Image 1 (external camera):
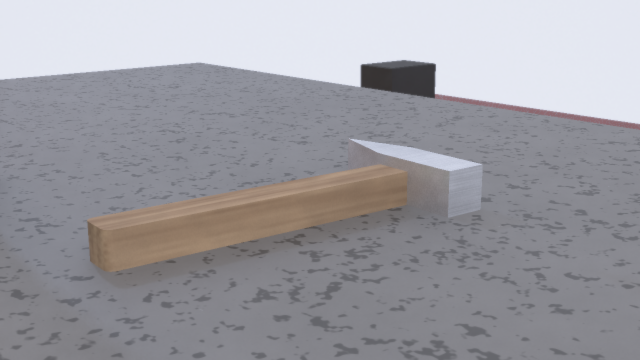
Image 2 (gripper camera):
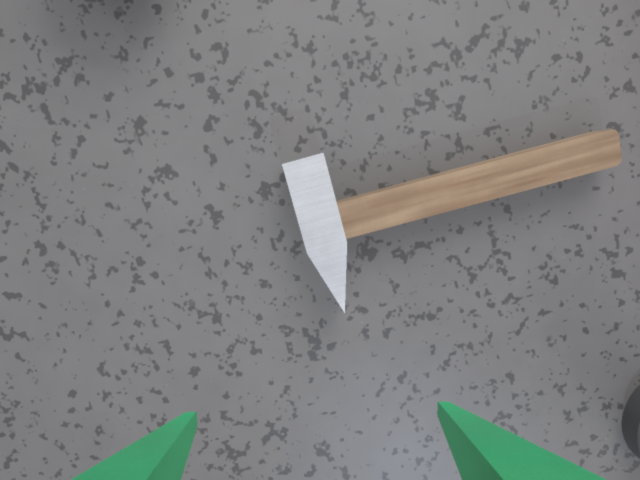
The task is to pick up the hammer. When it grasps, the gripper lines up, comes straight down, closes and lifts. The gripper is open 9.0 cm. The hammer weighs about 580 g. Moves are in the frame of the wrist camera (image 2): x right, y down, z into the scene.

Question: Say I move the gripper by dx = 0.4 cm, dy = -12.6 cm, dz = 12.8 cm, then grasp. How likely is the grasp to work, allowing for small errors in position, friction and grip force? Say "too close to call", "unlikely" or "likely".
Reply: unlikely

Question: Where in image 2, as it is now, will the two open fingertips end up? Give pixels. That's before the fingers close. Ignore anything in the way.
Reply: [257, 151] and [390, 147]

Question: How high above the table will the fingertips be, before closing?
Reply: 1.6 cm

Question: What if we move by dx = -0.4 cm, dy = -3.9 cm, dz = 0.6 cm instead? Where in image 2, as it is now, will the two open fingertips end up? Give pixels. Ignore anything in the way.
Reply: [191, 309] and [422, 301]

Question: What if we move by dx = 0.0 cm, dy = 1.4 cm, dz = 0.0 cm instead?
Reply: [197, 456] and [437, 445]

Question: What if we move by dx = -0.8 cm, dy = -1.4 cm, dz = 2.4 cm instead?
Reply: [194, 360] and [403, 352]

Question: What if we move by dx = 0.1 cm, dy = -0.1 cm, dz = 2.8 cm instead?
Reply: [217, 389] and [420, 381]

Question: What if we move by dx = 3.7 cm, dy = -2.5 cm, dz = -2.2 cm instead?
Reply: [292, 369] and [568, 358]

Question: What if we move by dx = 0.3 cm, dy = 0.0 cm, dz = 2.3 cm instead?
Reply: [218, 395] and [428, 386]

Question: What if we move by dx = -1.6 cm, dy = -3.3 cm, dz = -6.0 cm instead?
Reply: [52, 383] and [437, 368]
